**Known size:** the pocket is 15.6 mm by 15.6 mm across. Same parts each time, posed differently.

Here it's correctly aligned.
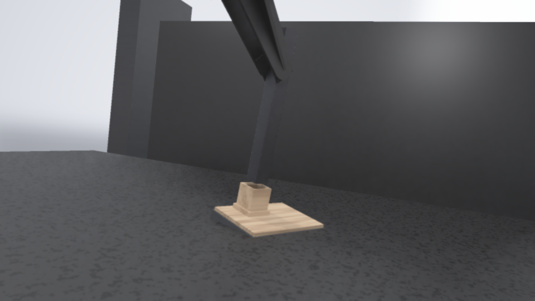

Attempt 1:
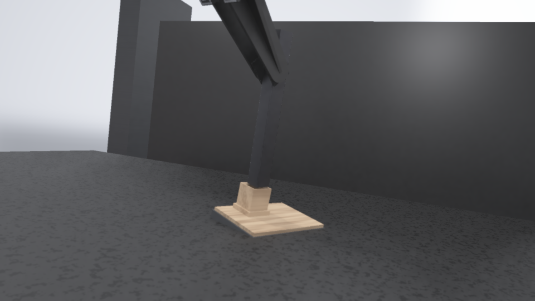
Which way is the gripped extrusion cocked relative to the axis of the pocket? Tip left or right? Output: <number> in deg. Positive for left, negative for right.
-2

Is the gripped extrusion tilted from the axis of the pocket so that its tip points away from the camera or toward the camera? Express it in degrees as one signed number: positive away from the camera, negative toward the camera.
2
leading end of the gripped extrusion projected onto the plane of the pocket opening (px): (257, 186)

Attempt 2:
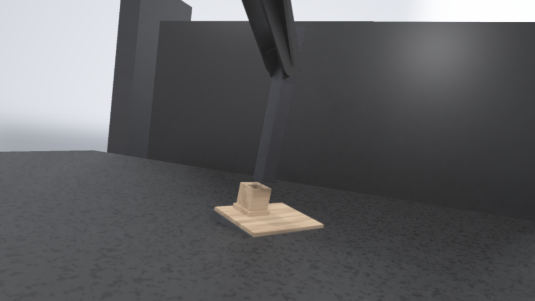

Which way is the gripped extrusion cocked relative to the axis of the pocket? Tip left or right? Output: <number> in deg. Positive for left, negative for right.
0

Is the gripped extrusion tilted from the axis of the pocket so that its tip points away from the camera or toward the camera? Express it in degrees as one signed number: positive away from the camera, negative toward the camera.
-3
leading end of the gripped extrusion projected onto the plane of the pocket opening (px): (262, 188)

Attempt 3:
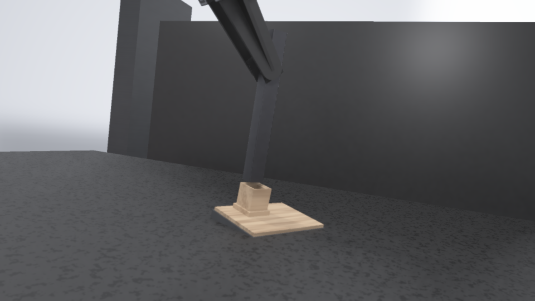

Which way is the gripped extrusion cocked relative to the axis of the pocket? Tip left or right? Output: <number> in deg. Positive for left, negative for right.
-2

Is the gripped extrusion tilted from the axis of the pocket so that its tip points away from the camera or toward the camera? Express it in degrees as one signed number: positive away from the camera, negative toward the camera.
-3
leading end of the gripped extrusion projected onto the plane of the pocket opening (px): (252, 183)

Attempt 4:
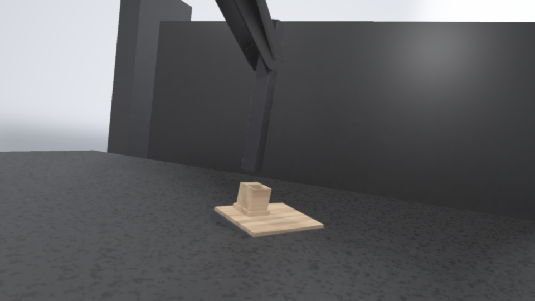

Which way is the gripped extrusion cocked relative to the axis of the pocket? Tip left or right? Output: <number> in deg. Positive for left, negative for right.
-2

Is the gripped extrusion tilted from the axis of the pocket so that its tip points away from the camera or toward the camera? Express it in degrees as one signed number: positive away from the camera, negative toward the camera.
-1
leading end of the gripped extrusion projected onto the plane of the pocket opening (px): (249, 181)
